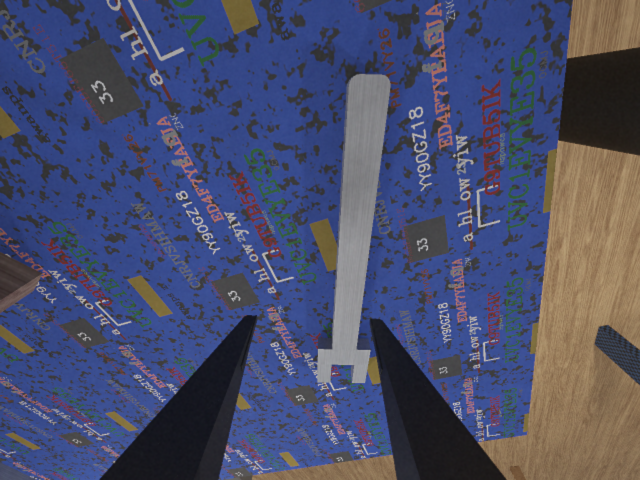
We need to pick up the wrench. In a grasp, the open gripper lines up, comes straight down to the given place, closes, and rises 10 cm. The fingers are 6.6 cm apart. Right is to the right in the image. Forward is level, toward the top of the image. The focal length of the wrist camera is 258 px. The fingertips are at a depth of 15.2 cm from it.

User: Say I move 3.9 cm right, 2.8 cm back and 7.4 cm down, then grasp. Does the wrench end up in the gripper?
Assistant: Yes.

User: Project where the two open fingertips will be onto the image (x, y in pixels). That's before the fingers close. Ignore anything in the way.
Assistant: [322, 278] and [396, 280]

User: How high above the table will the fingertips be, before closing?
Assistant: 0.6 cm
